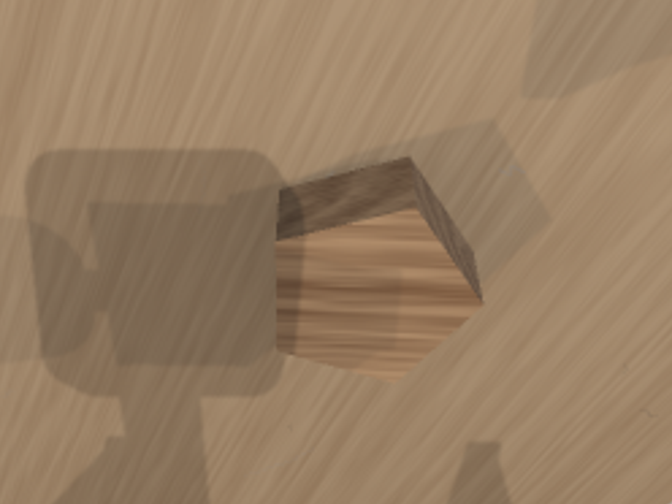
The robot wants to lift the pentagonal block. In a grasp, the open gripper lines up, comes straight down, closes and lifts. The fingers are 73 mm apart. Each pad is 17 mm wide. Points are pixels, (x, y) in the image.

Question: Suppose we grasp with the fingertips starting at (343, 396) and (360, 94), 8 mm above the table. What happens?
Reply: It's held firmly, and lifts cleanly.
